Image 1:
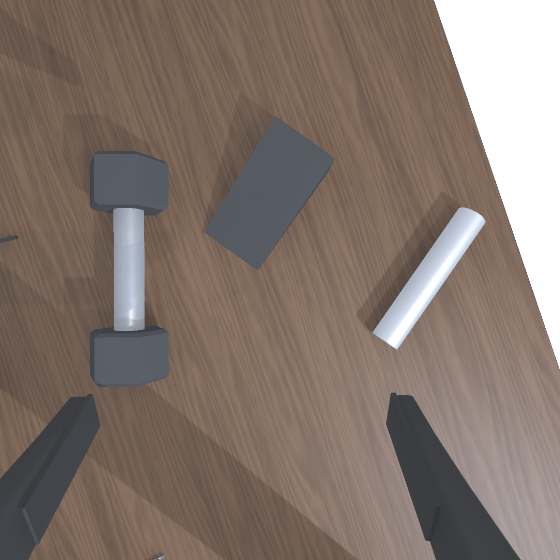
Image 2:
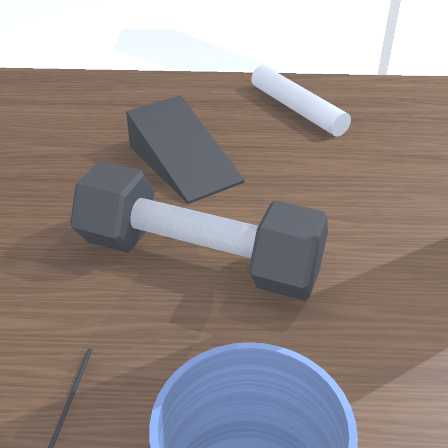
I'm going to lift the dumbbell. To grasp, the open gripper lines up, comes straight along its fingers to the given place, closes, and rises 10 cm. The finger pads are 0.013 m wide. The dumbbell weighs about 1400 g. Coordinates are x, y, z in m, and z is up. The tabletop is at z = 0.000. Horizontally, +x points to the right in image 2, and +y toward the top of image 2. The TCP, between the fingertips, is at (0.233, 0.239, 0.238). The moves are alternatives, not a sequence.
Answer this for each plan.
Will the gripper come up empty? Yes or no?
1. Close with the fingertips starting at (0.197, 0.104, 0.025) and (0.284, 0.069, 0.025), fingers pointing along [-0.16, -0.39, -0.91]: Yes
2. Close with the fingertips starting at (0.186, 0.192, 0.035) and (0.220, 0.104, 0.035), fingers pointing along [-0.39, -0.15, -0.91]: Yes
